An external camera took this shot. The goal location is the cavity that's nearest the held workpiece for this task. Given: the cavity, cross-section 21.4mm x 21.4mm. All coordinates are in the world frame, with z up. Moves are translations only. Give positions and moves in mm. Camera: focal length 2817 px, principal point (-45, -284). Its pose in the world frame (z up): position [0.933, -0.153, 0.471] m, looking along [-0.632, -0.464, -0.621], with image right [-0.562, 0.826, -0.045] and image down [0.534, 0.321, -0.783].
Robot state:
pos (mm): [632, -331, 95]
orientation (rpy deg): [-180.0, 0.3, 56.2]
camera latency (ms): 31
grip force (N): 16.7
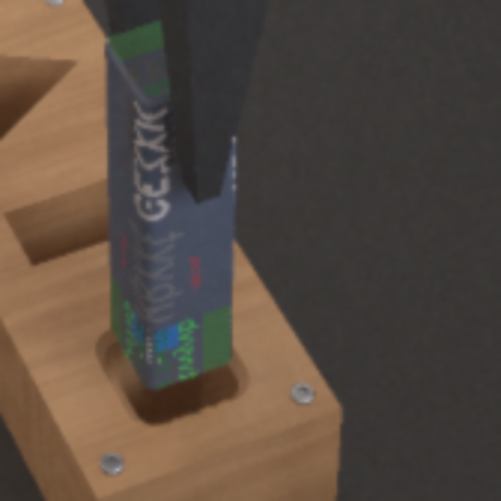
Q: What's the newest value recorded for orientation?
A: [-180.0, 0.3, 56.2]

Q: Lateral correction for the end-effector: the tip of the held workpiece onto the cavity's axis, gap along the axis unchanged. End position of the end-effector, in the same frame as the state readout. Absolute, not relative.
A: [632, -331, 95]
